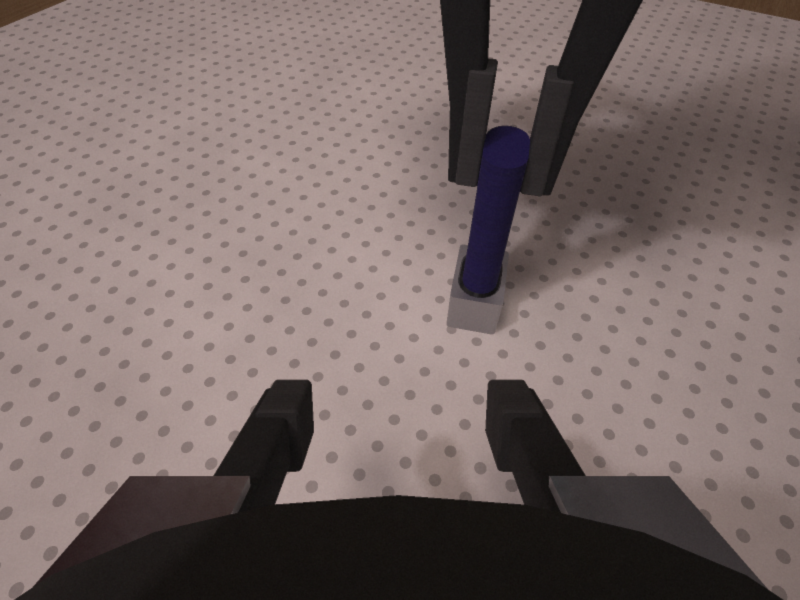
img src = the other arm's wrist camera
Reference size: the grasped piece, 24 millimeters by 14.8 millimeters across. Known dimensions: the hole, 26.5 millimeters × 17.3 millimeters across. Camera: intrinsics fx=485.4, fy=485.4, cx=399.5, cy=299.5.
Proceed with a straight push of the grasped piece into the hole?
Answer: Yes. It's lined up and straight, so slide it straight in.

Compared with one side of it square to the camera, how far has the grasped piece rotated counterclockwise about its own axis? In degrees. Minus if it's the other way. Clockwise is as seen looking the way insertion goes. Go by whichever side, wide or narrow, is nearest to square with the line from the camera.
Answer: 1.9

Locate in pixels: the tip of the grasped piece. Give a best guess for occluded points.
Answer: (481, 272)

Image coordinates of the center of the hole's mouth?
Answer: (480, 273)

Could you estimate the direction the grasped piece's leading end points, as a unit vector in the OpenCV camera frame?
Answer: [0.00, 0.61, 0.79]

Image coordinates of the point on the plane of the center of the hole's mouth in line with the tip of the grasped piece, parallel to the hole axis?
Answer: (480, 273)

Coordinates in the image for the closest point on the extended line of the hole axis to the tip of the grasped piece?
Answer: (480, 271)
